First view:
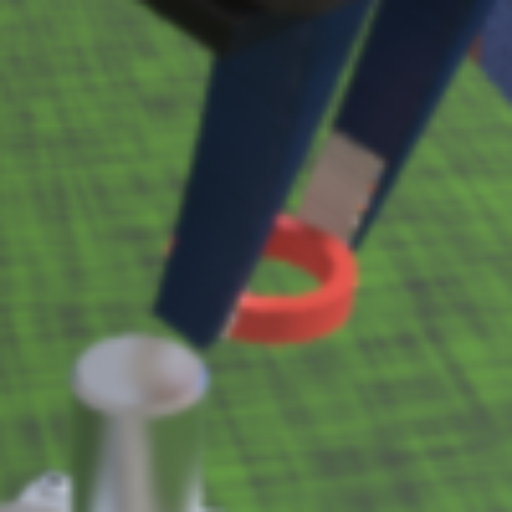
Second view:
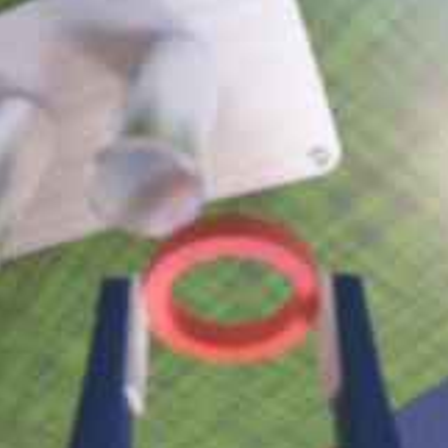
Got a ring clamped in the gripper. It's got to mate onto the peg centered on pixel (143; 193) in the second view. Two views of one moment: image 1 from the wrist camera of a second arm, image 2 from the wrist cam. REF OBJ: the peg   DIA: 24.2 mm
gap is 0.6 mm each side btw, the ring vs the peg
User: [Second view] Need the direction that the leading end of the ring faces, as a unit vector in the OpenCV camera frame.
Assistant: [0.00, -0.75, 0.67]
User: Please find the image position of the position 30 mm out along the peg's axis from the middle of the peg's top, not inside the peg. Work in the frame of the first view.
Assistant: (142, 220)
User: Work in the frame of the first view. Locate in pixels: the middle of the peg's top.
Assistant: (138, 369)
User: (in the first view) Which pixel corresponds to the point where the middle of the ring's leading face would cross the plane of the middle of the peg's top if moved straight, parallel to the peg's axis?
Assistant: (253, 350)
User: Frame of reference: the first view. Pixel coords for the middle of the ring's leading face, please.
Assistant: (257, 293)
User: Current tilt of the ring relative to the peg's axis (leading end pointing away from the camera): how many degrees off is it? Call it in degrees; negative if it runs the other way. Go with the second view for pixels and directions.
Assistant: -2
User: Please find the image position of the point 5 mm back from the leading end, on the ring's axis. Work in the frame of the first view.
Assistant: (261, 268)
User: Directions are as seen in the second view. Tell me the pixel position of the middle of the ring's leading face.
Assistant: (231, 279)
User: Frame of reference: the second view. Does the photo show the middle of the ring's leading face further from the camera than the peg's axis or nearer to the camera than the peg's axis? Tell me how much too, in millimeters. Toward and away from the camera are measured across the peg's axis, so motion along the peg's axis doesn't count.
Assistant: 8.5 mm further
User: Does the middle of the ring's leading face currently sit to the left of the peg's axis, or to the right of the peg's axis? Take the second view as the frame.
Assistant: right
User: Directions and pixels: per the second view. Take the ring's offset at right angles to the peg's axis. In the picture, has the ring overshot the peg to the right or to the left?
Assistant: It has overshot to the right.
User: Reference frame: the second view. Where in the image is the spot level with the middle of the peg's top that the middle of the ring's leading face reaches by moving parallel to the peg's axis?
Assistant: (233, 241)
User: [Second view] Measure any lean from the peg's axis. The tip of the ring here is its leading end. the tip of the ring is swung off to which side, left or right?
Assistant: left
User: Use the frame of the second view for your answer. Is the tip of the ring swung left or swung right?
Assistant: It's swung left.
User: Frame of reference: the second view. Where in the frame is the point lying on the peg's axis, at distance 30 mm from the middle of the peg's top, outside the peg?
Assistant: (116, 296)
